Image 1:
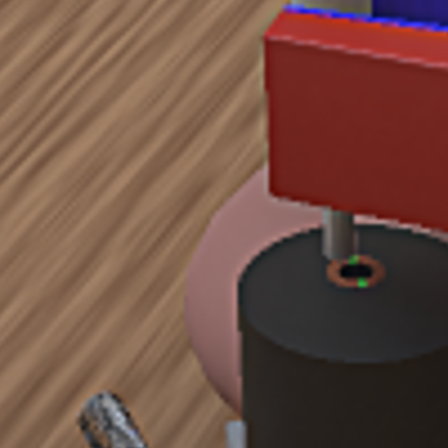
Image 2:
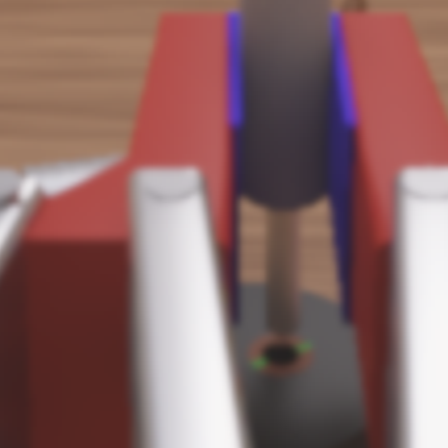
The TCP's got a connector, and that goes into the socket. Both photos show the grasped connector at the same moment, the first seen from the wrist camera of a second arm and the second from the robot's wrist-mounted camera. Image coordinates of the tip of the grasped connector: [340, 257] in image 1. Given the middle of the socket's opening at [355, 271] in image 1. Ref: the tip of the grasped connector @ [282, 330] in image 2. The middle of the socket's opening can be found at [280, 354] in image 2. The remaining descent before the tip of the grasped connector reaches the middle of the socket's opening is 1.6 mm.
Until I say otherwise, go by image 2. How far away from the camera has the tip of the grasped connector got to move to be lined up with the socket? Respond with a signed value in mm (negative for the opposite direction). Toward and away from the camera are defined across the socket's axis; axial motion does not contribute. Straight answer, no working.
-2
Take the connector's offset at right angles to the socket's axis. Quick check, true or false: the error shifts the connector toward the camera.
False
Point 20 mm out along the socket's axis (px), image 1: [350, 131]
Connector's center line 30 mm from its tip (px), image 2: [284, 88]
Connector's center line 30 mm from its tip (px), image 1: [332, 44]
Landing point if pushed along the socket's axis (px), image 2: [282, 342]
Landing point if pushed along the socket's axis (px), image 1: [340, 268]
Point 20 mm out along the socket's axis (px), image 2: [282, 193]
